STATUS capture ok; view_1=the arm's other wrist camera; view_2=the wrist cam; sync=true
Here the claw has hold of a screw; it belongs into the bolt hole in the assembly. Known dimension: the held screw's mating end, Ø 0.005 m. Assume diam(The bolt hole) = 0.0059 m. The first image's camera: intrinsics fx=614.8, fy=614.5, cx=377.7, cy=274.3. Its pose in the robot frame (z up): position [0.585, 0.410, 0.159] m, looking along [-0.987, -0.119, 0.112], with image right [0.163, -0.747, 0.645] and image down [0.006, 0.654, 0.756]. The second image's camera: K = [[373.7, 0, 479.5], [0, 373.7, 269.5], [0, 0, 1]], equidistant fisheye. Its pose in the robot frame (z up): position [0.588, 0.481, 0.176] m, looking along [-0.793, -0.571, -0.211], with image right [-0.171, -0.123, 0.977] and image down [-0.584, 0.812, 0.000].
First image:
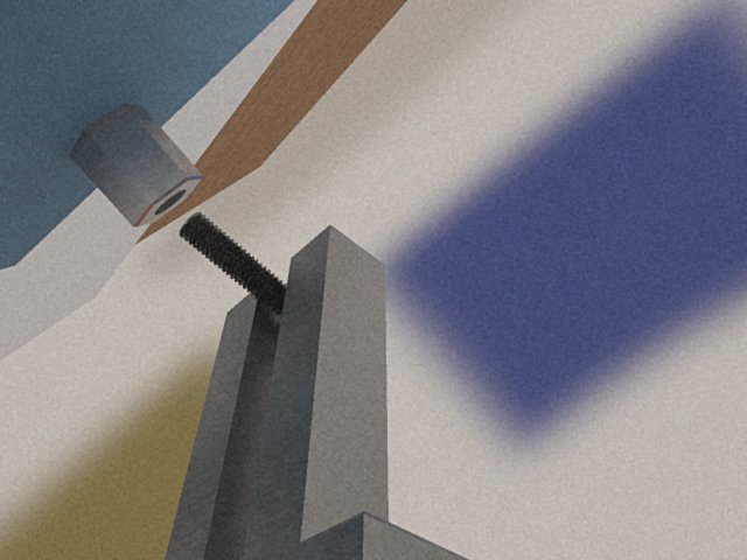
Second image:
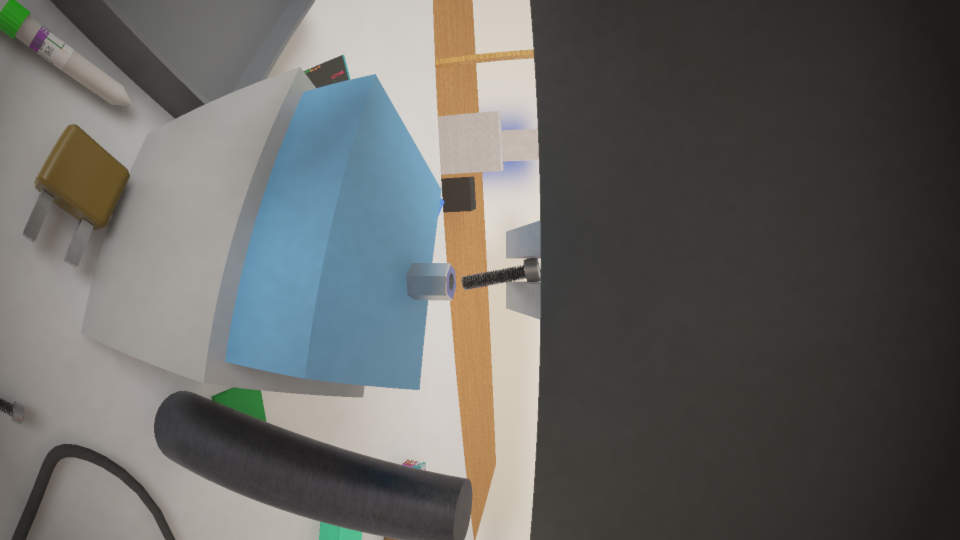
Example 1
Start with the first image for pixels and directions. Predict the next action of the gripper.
Tilt the screw's back end 9 deg left and 7 deg to the far side, pivoting on its tip. Shift the screw 0.7 mm to the near side. Then guide it straight in.
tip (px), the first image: (189, 223)
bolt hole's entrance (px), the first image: (170, 202)
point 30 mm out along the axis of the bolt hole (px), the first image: (303, 351)
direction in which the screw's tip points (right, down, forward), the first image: [-0.77, -0.64, -0.02]
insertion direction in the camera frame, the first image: [-0.64, -0.76, -0.11]
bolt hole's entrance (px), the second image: (451, 282)
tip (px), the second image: (463, 283)
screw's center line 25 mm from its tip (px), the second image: (538, 269)
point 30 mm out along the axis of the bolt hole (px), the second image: (542, 282)
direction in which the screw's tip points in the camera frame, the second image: [-0.96, 0.19, 0.20]
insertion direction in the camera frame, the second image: [-0.98, 0.00, 0.21]
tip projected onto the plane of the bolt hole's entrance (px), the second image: (451, 283)
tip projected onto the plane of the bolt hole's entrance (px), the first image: (171, 202)
